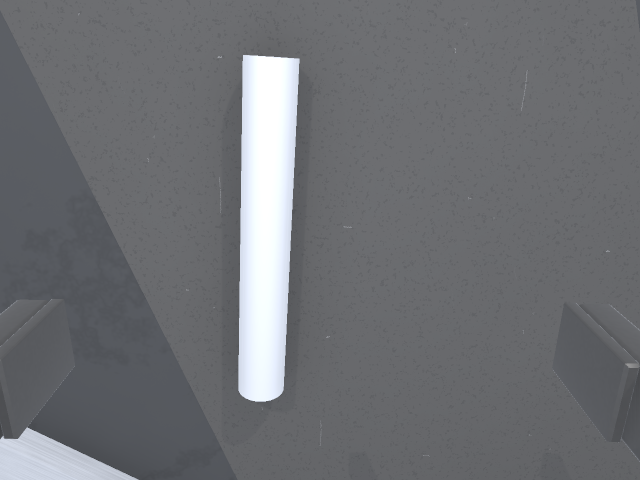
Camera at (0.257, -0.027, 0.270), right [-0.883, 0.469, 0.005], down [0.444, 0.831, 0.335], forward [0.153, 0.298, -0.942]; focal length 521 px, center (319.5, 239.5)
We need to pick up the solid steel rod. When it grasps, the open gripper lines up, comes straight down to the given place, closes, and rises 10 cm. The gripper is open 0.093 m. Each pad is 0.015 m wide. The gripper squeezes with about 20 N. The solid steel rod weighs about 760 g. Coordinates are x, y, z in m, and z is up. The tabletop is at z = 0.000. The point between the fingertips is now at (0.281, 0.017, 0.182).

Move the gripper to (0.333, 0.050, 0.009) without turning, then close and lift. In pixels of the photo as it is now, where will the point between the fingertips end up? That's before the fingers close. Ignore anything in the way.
(260, 260)

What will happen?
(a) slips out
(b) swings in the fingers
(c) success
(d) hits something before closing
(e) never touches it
c

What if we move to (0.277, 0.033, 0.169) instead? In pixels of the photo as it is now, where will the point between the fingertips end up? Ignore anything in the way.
(367, 353)

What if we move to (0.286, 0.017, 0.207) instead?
(287, 431)

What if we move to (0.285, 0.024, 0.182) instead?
(313, 369)

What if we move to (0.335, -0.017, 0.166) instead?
(19, 277)

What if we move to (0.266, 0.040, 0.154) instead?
(412, 325)

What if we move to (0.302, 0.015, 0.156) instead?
(235, 310)

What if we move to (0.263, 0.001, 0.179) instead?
(361, 215)

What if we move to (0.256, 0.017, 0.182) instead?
(436, 276)
